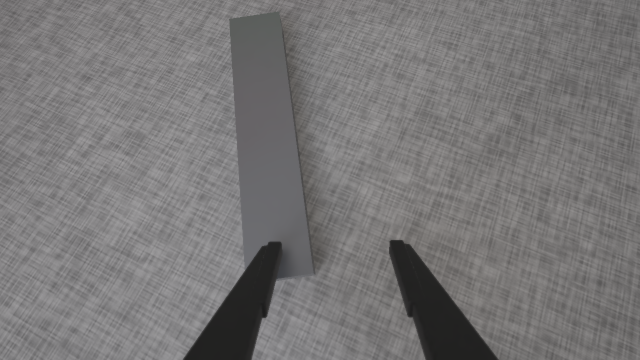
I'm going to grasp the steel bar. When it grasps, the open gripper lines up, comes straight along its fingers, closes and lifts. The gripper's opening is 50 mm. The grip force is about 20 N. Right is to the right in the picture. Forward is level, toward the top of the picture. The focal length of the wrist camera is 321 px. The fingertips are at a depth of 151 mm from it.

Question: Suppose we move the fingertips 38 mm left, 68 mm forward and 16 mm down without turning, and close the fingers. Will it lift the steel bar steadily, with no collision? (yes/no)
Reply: yes

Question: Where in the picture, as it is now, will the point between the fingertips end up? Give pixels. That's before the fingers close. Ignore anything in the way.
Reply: (269, 134)
